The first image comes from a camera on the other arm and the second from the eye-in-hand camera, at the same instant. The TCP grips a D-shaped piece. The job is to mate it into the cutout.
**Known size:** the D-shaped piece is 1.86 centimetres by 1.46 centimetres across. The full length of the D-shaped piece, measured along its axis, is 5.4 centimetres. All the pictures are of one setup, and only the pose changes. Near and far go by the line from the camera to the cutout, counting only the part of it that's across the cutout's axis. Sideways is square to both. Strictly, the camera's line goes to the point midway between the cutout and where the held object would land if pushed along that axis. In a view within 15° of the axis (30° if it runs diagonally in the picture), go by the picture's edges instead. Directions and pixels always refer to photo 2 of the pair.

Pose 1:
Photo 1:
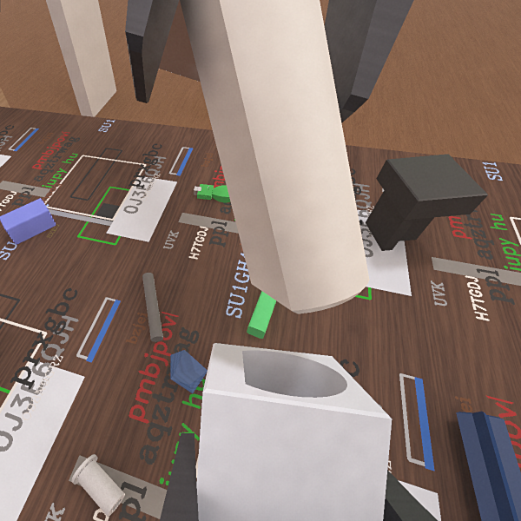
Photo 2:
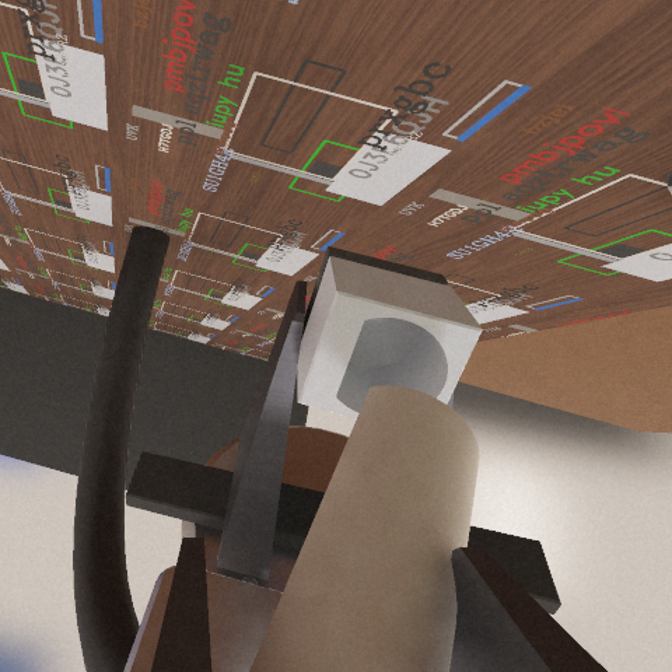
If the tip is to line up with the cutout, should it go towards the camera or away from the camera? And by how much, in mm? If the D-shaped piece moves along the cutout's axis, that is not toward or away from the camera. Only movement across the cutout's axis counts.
Towards, 3.0 mm

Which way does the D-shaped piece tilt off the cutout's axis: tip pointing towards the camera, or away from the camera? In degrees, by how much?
Towards, 1 degree

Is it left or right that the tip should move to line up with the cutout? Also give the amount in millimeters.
Left, 0.4 mm

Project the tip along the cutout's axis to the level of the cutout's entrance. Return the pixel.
(391, 383)

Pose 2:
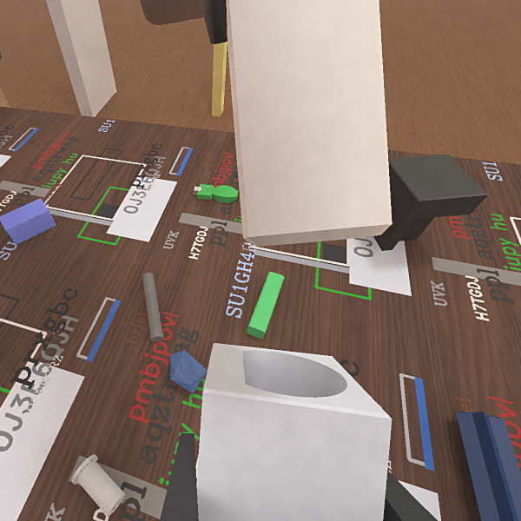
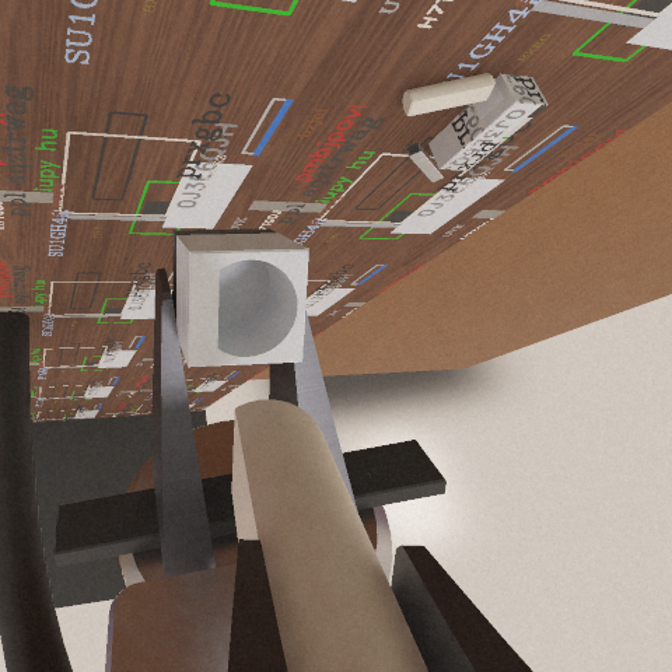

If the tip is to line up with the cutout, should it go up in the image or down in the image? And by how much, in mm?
Up, 16.7 mm

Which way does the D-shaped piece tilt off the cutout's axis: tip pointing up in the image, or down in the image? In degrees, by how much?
Up, 2 degrees

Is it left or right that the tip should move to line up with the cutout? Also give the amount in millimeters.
Right, 2.2 mm

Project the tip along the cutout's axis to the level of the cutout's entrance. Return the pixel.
(234, 389)

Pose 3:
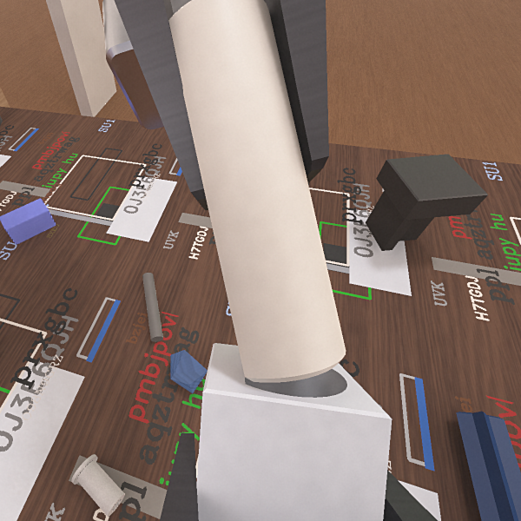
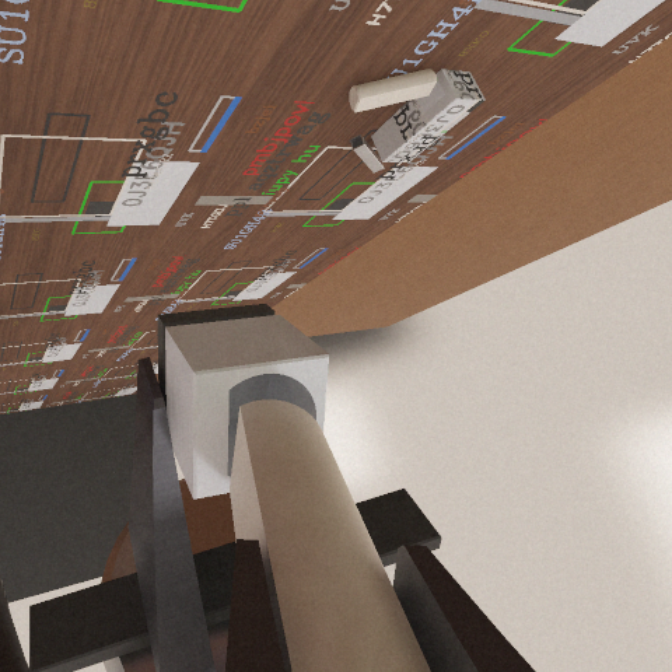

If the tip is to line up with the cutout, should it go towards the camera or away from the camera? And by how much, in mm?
Towards, 1.8 mm

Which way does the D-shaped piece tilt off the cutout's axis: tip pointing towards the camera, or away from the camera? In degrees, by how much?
Away, 9 degrees

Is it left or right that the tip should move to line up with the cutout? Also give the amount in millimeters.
Right, 1.3 mm

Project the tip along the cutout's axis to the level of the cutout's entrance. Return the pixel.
(261, 440)

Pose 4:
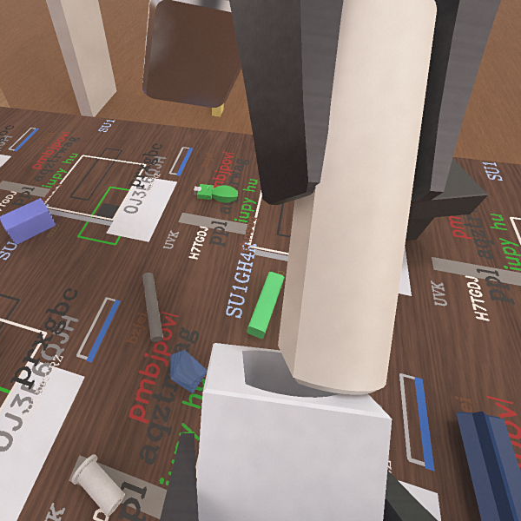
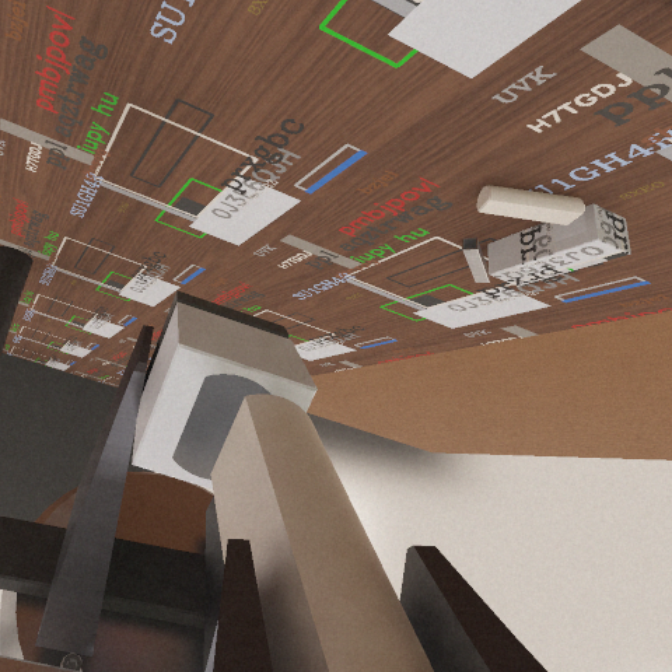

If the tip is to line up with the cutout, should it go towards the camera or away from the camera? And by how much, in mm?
Towards, 3.0 mm

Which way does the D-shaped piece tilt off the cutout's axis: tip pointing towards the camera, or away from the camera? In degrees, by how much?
Towards, 2 degrees

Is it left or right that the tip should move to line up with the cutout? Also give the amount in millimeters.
Left, 5.1 mm

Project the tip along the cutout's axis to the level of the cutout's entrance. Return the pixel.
(256, 438)

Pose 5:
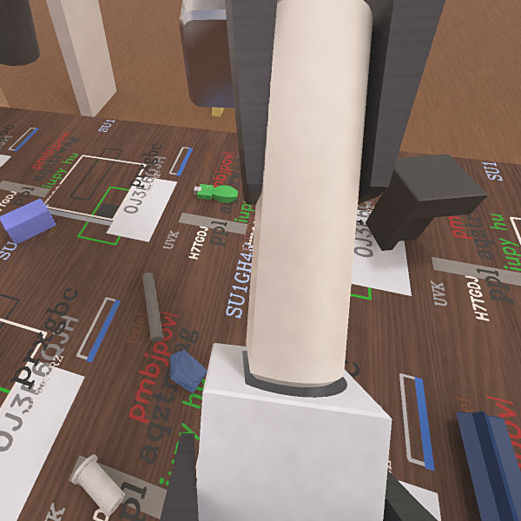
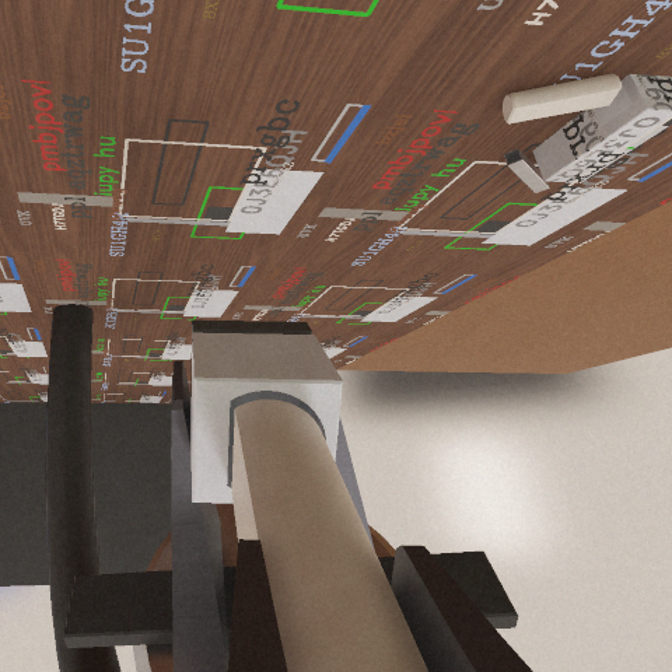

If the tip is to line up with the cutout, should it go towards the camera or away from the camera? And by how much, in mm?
0.0 mm

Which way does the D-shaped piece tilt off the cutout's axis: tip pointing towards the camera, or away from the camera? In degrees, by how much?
0 degrees

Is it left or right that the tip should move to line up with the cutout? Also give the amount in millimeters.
0.0 mm

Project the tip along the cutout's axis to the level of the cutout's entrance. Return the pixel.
(264, 445)
